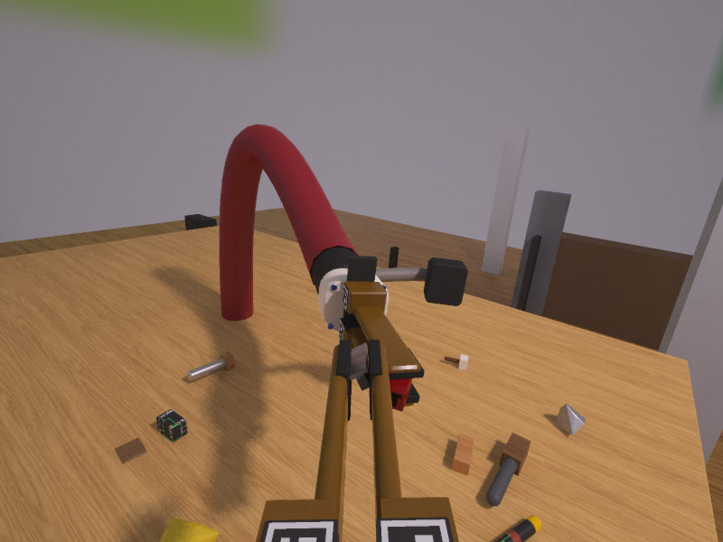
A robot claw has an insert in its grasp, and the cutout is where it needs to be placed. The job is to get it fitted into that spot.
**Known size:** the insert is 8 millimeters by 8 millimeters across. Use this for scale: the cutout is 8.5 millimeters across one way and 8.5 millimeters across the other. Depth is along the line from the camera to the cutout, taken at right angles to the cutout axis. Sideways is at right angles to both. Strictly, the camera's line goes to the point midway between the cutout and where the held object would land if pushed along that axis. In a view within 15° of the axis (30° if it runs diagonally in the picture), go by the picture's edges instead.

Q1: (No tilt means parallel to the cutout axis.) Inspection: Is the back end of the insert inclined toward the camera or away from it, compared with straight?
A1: The back end is inclined 19° toward the camera.
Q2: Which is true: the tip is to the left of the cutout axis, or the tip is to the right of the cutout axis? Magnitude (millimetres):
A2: Left, 25 mm
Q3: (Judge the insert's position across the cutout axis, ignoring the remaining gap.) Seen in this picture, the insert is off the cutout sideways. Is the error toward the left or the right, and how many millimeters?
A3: Toward the left, 25 mm
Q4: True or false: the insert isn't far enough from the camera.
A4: True
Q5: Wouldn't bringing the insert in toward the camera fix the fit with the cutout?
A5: No
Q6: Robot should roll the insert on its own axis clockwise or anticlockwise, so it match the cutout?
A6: clockwise
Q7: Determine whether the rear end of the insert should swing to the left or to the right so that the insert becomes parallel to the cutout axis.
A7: Left
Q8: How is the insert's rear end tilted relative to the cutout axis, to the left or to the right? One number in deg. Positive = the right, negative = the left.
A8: 11
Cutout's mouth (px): (393, 399)
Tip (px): (362, 353)
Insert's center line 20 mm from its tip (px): (362, 365)
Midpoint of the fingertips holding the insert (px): (360, 362)
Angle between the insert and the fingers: 17°
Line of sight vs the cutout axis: 38°
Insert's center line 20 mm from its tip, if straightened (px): (348, 373)
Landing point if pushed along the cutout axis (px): (364, 349)
